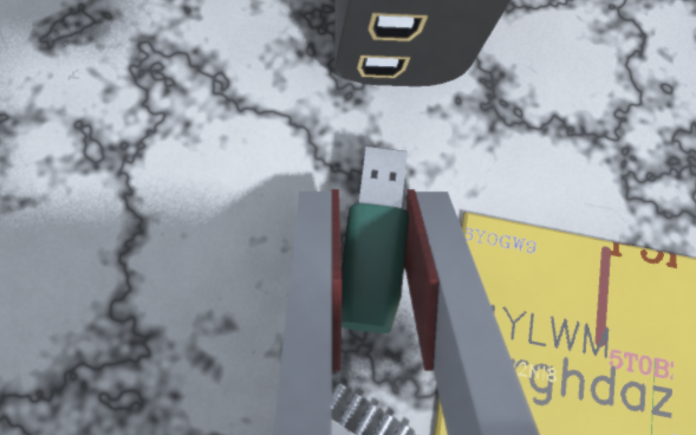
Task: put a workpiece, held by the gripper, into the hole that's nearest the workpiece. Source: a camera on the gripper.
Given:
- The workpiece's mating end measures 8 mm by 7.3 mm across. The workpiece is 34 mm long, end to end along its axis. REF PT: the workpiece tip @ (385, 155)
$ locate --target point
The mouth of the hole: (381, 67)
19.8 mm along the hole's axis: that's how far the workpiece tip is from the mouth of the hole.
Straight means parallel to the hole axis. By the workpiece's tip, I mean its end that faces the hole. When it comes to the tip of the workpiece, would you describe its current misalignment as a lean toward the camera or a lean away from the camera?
Away
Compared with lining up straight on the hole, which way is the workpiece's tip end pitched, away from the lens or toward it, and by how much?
Away from the lens, 3°
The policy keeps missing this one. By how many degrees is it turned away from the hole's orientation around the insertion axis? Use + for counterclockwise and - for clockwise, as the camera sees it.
5°
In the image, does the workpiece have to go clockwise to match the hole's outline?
Yes.
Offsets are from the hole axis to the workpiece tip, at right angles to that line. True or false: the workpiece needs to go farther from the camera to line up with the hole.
True
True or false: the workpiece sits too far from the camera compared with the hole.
False
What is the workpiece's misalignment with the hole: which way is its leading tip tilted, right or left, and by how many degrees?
Right, 8 degrees
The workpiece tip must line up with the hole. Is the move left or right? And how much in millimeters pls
0.2 mm left
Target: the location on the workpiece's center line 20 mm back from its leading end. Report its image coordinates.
(374, 252)
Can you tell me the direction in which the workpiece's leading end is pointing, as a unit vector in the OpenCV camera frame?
[0.13, -0.94, 0.32]
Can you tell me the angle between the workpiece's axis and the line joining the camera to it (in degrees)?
67
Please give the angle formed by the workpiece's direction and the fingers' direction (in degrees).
48
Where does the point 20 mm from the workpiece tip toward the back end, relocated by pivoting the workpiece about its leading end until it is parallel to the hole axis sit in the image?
(388, 254)
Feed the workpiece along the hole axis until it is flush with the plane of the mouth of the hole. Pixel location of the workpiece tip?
(382, 64)
